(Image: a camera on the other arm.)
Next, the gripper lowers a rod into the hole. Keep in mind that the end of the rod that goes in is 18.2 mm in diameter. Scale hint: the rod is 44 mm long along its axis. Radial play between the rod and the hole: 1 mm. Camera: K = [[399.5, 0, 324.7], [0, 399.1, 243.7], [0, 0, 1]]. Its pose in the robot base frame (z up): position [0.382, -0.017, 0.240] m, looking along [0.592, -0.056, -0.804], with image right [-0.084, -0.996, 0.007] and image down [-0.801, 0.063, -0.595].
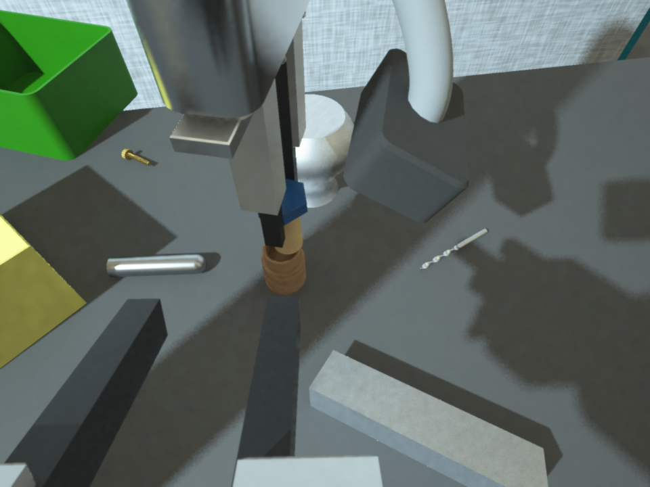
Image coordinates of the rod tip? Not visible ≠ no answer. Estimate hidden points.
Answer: [288, 244]
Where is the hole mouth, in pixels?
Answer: [281, 247]
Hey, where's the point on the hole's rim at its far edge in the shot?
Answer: [280, 235]
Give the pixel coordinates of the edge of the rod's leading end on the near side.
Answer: [289, 253]
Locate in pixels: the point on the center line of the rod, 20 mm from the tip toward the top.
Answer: [285, 224]
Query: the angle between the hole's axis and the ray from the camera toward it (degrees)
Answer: 36
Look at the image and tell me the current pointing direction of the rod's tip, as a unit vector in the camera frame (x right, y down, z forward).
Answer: [0.03, 0.61, 0.79]
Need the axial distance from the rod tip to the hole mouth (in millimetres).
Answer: 2
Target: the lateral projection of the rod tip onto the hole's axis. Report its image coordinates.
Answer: [281, 246]
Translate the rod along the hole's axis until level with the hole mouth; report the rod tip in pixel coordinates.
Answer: [288, 246]
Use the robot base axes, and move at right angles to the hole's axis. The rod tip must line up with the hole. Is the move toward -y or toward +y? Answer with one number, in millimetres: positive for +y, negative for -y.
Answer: 5
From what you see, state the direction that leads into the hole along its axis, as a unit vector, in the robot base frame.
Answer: [0.00, 0.00, -1.00]
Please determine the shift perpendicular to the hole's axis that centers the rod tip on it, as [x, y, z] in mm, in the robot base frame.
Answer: [-0.9, 4.6, 0.0]
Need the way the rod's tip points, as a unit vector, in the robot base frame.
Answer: [-0.03, -0.03, -1.00]
